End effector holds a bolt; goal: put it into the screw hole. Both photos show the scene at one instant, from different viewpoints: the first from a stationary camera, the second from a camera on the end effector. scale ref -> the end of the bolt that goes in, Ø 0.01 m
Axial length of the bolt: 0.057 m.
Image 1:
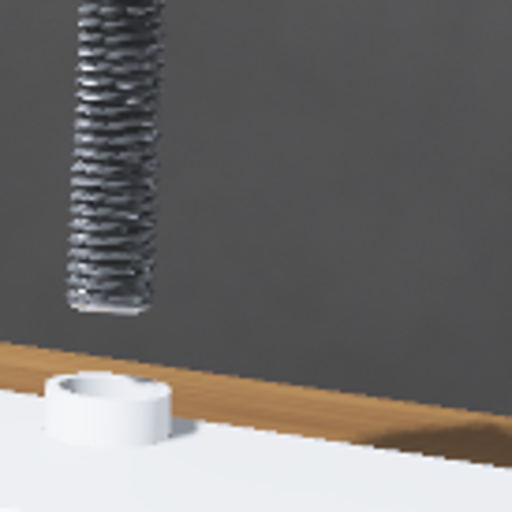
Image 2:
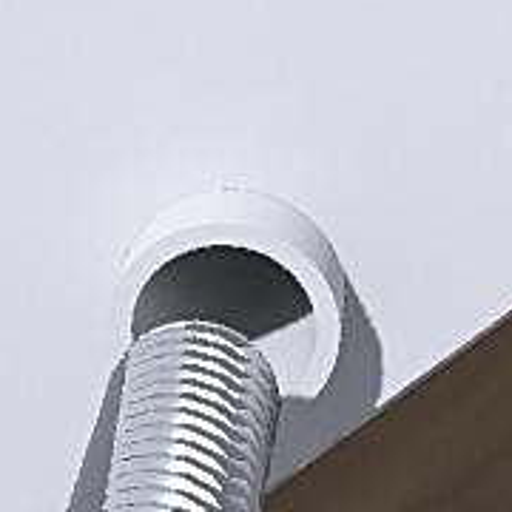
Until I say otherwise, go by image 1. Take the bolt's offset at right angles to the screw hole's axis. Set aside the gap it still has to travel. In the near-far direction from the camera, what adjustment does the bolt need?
Move it farther from the camera.
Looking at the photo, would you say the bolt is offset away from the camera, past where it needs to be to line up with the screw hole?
No
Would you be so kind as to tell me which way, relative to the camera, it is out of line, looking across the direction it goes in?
Toward the camera
